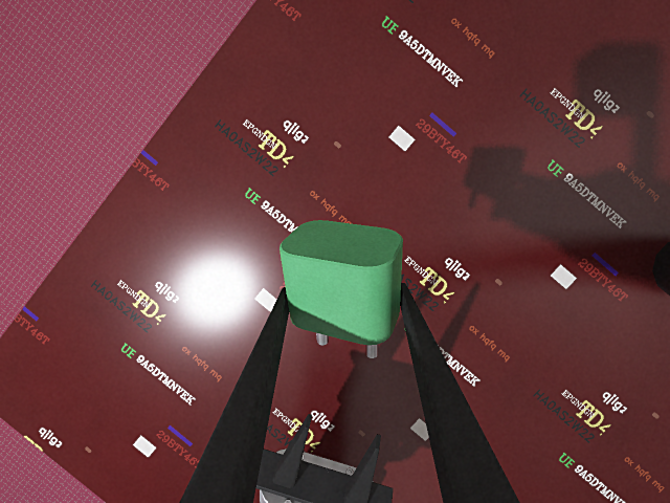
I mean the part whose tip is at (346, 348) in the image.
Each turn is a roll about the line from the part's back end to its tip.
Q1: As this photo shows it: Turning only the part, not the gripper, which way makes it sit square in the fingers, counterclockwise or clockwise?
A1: counterclockwise
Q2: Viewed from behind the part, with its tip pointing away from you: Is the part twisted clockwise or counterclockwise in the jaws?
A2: clockwise
